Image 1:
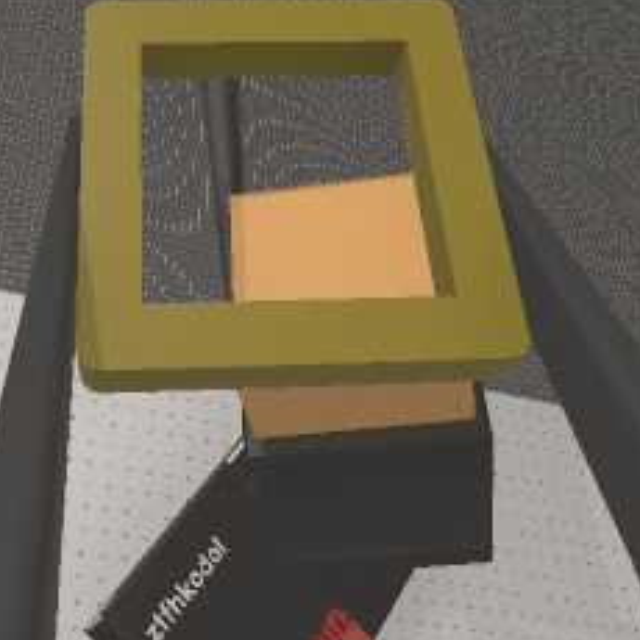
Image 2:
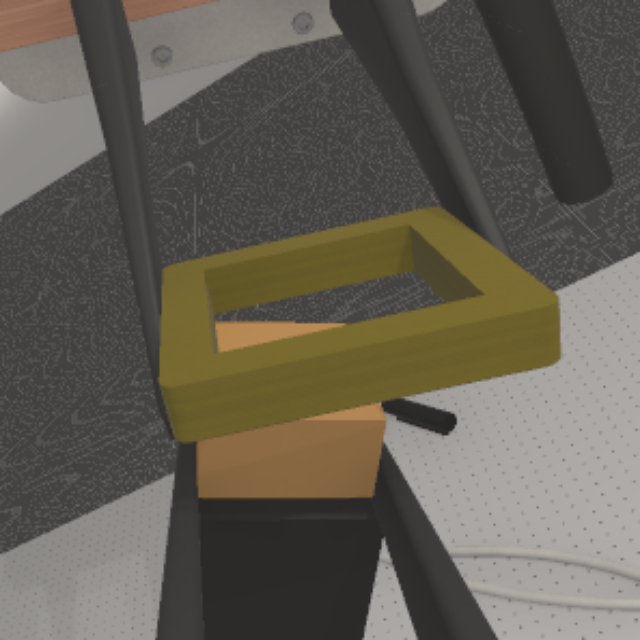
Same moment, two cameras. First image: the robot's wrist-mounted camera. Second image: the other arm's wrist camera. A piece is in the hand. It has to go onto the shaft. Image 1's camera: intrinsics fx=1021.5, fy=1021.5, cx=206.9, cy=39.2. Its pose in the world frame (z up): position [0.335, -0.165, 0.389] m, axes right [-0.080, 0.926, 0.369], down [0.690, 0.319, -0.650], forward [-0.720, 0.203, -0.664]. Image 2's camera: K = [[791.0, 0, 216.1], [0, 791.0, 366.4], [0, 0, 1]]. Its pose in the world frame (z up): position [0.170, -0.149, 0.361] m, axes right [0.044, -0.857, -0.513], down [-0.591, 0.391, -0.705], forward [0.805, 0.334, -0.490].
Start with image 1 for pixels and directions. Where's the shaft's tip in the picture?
x=339, y=265
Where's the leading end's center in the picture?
x=279, y=191
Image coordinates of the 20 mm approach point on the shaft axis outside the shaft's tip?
x=320, y=165
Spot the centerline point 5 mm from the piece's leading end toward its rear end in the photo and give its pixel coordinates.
x=284, y=170
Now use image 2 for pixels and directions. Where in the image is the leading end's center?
x=332, y=330
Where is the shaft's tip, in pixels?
x=283, y=358
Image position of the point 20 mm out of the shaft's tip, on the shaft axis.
x=294, y=233
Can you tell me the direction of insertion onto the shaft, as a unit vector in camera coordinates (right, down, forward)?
[-0.03, 0.85, 0.53]
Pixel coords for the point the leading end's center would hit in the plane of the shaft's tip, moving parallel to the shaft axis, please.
x=326, y=379
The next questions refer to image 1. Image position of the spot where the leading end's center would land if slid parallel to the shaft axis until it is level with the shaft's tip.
x=289, y=229
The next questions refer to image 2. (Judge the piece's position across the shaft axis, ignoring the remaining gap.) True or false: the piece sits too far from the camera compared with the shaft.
False
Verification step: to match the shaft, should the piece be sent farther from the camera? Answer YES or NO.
YES
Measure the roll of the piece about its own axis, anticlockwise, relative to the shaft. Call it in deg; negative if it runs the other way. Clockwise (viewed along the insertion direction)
+1
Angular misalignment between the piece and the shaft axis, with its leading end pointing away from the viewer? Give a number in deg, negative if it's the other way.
-5
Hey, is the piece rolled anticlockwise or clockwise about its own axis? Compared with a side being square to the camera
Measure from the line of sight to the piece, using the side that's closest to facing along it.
anticlockwise
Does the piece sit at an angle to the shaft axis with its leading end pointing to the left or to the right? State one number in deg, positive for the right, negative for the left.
+15
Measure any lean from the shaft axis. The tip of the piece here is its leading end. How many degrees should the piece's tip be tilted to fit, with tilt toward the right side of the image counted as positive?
-15°
